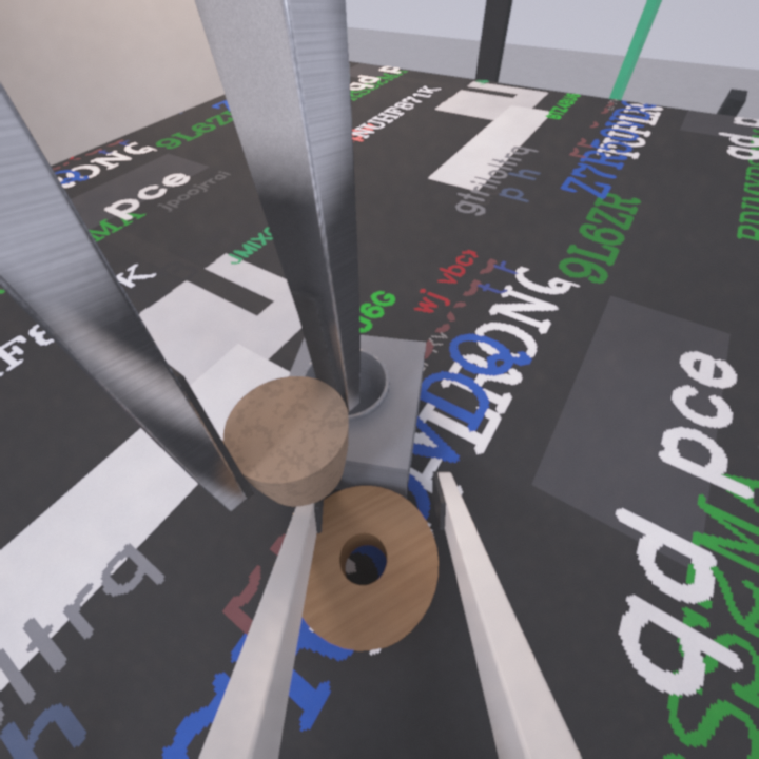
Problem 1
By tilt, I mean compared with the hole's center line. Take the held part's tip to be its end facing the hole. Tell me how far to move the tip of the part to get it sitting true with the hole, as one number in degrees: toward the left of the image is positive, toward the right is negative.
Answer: -2°
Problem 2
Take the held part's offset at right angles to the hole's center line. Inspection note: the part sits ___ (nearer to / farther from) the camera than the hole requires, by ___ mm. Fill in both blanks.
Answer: Nearer to, 28.6 mm
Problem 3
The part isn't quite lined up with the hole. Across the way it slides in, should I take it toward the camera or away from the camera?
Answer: away
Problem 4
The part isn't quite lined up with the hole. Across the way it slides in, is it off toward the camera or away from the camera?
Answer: toward
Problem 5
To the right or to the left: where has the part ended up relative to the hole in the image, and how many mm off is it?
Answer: To the left, 21.7 mm
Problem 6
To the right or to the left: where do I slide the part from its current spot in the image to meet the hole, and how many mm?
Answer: To the right, 21.7 mm
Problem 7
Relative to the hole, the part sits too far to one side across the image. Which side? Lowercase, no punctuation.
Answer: left
